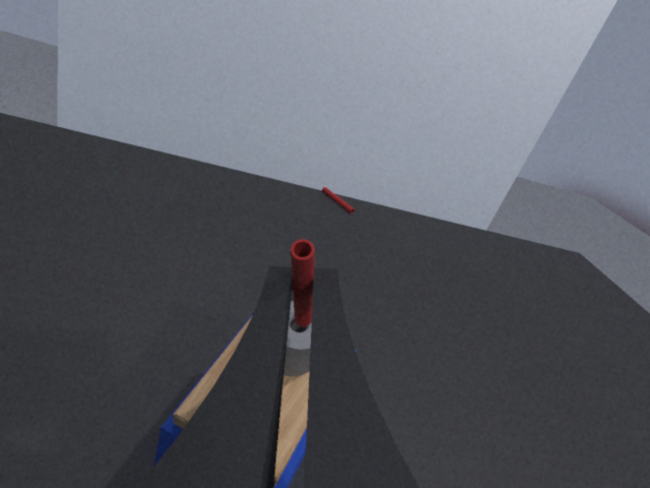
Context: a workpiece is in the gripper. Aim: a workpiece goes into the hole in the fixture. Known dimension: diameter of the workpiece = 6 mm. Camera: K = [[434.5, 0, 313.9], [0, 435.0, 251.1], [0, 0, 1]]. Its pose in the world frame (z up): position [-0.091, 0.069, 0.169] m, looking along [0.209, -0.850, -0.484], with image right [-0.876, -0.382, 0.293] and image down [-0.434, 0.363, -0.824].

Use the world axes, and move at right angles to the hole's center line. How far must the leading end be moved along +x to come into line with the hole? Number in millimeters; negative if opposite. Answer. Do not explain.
1.8

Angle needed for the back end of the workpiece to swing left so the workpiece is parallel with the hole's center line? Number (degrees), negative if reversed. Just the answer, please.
-6

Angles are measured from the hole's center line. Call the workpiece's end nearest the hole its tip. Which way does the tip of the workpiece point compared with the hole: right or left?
Right

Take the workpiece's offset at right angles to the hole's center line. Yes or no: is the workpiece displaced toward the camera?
Yes

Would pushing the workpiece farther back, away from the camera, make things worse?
No

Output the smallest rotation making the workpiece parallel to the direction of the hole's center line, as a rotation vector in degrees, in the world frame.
[17, -1, 0]

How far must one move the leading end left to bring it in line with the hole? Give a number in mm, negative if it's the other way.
1.0

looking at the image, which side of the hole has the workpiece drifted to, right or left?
right

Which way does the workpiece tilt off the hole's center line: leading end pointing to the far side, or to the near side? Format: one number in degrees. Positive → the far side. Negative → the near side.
16

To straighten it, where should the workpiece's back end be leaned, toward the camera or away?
It should be leaned away from the camera.

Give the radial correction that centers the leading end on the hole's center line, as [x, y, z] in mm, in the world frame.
[1.8, -2.7, 0.8]

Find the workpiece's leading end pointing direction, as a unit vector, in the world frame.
[-0.02, -0.55, -0.84]
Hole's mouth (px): (298, 324)
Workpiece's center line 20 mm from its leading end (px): (303, 294)
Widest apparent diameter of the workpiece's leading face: 18 px
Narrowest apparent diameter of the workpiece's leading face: 17 px
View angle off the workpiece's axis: 21 degrees
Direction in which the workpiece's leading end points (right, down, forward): [-0.02, 0.50, 0.87]
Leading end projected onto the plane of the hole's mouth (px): (299, 332)
